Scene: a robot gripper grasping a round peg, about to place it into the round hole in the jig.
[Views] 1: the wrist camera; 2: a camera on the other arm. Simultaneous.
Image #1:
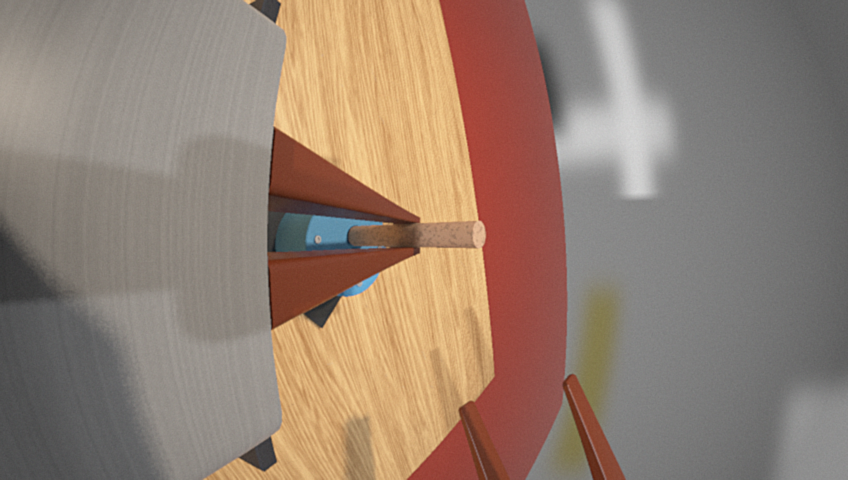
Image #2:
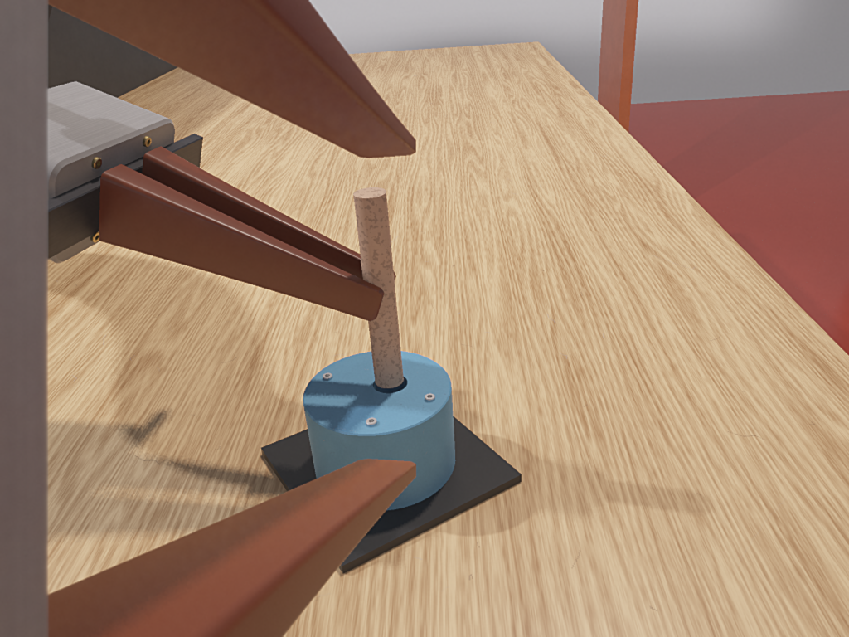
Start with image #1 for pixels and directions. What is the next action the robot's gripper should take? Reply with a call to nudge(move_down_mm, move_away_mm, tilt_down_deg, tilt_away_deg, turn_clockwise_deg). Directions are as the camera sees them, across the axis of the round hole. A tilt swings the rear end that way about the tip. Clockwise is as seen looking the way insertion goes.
nudge(1.0, 0.7, 0, 0, 0)
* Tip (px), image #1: [356, 236]
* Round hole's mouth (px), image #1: [355, 237]
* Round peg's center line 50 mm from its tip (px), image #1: [414, 235]
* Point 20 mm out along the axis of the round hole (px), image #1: [376, 237]
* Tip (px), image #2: [389, 380]
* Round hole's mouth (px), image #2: [390, 383]
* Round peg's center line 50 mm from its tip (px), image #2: [379, 282]
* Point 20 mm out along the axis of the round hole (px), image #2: [386, 346]
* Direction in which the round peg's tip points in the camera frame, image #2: [0.06, 0.88, 0.48]
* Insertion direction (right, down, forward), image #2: [0.06, 0.88, 0.48]
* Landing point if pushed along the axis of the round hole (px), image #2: [389, 382]
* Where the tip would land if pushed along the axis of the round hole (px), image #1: [355, 236]
